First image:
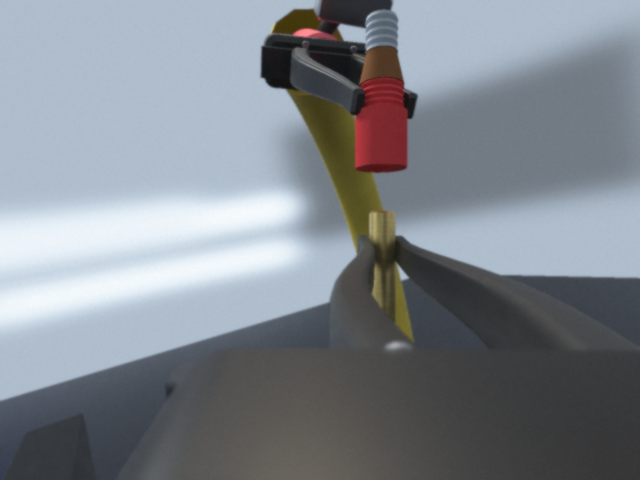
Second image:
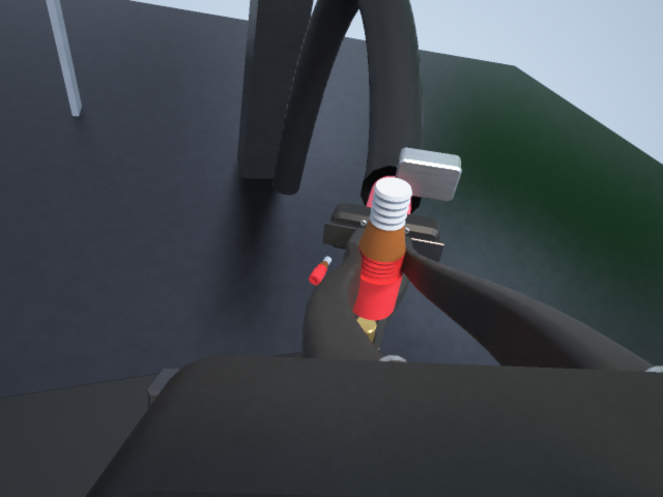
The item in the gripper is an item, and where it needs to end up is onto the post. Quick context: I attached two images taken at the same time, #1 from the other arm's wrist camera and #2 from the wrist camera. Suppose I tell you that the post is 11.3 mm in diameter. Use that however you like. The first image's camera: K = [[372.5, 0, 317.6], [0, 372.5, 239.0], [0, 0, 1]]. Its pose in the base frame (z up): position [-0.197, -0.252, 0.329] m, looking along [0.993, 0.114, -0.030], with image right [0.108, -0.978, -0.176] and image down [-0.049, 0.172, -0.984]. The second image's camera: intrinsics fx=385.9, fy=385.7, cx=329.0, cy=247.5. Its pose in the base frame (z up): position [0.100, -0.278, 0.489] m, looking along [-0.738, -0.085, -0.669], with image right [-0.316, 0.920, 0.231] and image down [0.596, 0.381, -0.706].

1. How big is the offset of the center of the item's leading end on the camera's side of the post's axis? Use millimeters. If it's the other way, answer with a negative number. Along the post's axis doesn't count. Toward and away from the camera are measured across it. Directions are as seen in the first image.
-2
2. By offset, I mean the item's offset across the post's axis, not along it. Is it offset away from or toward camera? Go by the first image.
Away
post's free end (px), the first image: [382, 211]
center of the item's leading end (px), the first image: [381, 168]
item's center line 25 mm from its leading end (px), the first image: [381, 111]
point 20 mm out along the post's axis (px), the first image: [382, 165]
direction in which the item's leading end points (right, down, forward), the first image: [0.00, 1.00, 0.02]
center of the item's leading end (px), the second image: [371, 301]
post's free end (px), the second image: [365, 323]
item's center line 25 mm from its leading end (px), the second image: [378, 265]
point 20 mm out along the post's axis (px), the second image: [371, 297]
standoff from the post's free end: 19 mm
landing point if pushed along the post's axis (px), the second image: [366, 325]
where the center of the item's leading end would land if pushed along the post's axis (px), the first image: [381, 211]
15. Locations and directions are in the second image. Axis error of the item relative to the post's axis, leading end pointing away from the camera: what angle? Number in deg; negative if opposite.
0
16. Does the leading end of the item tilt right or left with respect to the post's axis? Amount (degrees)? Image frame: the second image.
0 degrees
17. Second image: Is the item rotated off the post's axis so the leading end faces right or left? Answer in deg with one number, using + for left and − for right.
0
